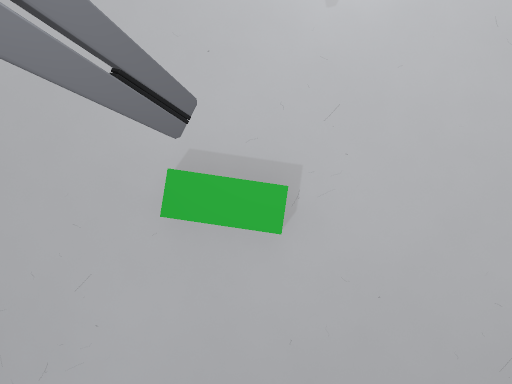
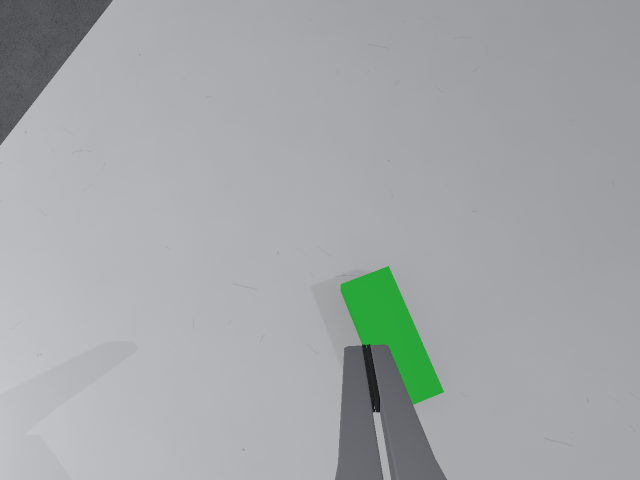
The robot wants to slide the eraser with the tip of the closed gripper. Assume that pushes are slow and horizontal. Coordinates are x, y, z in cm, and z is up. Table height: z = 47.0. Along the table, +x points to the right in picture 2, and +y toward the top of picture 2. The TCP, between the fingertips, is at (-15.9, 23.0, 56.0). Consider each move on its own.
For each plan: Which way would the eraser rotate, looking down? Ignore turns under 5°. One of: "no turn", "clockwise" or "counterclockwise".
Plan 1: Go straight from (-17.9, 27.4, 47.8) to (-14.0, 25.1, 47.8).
clockwise
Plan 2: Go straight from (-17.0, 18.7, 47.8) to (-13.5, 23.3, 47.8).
counterclockwise
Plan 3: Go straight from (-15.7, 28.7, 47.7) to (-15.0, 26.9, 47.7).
no turn
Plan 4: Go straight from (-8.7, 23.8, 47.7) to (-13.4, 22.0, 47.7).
clockwise
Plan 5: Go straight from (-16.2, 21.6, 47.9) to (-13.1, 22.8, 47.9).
counterclockwise
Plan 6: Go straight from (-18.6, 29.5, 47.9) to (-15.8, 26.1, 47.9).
no turn
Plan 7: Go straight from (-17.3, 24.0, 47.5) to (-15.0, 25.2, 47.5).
clockwise
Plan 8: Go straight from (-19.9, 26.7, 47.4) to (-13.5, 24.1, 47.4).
clockwise
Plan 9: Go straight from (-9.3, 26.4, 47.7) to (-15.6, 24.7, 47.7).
counterclockwise
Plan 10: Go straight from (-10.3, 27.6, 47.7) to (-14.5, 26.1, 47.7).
counterclockwise
